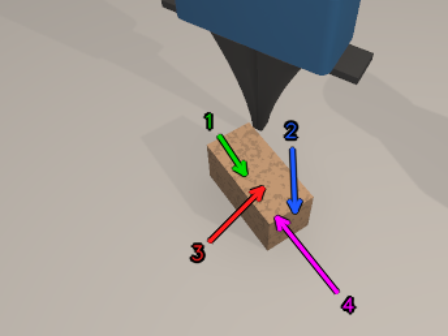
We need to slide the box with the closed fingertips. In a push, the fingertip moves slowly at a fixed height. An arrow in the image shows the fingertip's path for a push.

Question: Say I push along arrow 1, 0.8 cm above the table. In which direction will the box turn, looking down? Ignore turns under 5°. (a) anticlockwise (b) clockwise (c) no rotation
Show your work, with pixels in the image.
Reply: The push goes from (219, 136) to (244, 173).
In the image, it goes mostly down.
The center of mass is at (258, 185). Projected to the push's height, it's at (257, 193).
The push's line passes through the center of mass.
Pushing down, through the center of mass, slides it with almost no turn.
Answer: c
